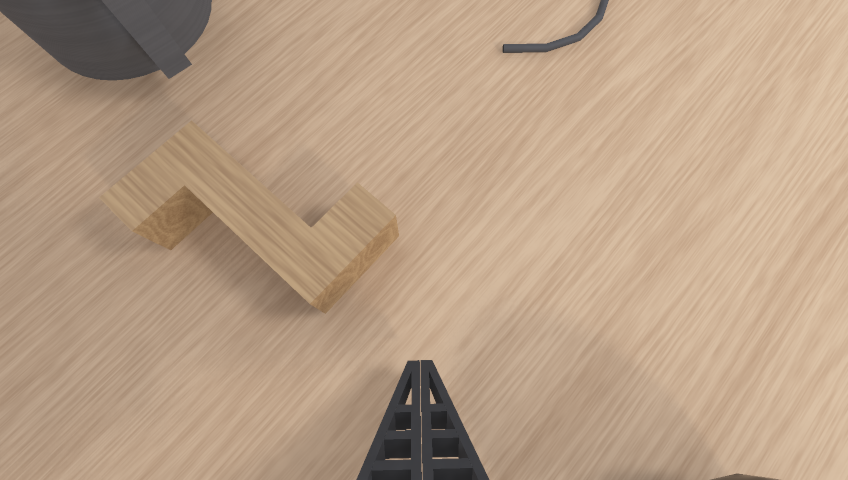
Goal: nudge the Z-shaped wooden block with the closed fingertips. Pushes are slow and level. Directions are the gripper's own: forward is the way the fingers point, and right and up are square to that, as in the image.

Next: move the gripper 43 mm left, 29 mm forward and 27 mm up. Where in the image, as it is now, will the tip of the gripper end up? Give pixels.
(310, 266)

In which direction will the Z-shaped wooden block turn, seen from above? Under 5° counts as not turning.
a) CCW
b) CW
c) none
c
